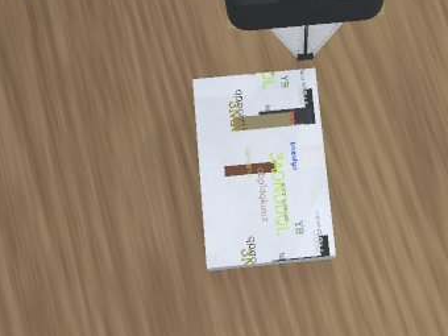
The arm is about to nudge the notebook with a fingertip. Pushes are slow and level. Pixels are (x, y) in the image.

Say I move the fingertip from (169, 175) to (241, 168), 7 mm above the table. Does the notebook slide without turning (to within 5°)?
Yes
